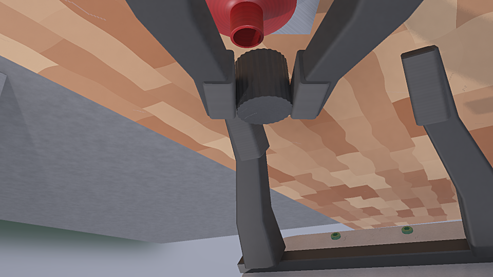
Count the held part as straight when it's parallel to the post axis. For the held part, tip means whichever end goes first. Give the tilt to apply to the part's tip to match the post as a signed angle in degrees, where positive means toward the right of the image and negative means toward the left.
+2°
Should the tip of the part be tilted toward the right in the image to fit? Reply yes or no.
yes
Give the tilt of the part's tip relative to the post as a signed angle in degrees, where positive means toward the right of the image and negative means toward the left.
-2°
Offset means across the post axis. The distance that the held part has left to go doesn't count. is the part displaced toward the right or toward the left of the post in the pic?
toward the right
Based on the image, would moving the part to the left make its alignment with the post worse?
No
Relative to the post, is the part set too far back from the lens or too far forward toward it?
Too far back from the lens, 2.8 mm.
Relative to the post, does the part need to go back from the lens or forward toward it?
Forward toward the lens, 2.8 mm.
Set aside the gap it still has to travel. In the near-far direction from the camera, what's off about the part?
It's too far from the camera.
